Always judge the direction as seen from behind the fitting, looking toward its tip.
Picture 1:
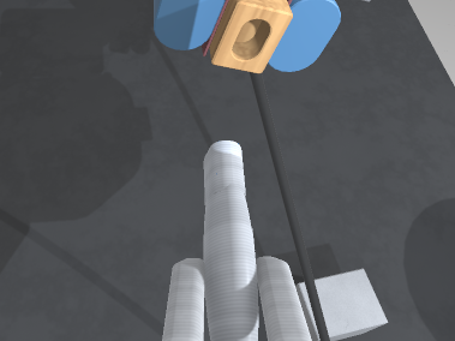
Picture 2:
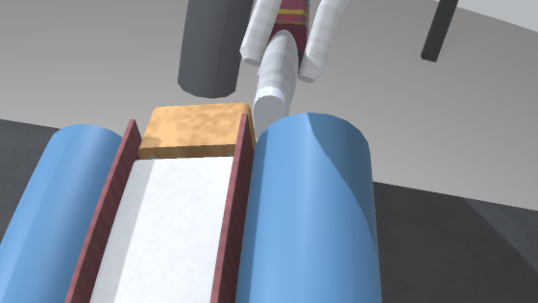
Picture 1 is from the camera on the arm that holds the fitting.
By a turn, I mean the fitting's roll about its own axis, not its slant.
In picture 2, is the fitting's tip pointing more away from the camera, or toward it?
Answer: toward

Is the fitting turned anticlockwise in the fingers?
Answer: no
